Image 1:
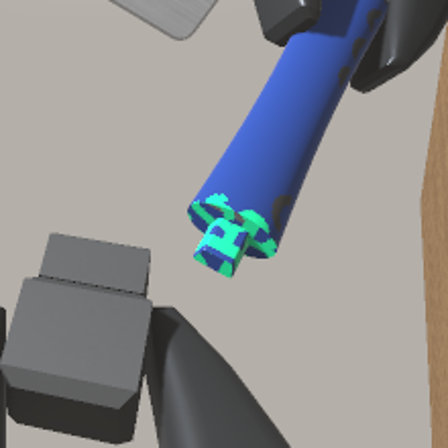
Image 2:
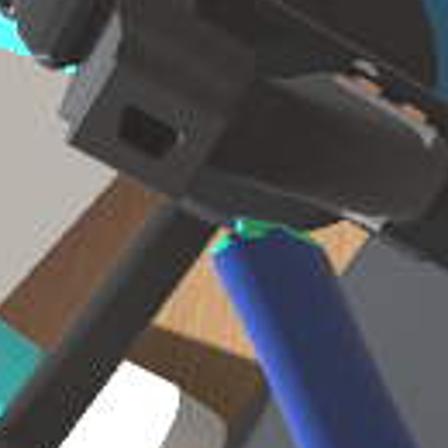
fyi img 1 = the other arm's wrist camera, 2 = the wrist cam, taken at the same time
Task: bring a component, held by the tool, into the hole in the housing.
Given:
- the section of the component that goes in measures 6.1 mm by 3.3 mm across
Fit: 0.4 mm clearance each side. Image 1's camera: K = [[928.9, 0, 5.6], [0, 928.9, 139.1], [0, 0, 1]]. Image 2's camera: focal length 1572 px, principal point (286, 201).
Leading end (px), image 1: (214, 262)
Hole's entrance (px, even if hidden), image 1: (100, 262)
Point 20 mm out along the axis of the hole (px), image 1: (123, 157)
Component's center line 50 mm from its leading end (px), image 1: (321, 55)
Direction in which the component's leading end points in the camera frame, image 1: [-0.50, 0.63, -0.60]
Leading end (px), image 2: (257, 230)
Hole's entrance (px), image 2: (146, 134)
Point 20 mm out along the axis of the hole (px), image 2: (127, 215)
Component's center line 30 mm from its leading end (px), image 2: (331, 390)
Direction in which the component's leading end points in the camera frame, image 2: [-0.25, -0.49, 0.84]
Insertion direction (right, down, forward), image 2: [0.01, -0.43, 0.90]
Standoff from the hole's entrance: 1 mm
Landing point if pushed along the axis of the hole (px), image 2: (257, 226)
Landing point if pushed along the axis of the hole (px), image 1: (213, 268)

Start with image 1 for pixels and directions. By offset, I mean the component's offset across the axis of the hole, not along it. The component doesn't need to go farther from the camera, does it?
Yes, it does.

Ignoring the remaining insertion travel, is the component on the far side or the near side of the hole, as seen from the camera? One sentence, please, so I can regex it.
It is on the near side.

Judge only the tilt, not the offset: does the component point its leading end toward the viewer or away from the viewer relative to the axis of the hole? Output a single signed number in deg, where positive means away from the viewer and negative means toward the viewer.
-3.3

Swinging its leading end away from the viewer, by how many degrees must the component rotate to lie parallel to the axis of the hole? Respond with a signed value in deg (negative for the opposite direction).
3.3

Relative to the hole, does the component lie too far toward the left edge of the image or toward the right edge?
It lies too far toward the right edge.

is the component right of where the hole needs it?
yes

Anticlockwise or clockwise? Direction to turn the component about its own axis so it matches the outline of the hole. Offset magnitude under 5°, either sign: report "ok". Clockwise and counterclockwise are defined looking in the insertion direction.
Clockwise
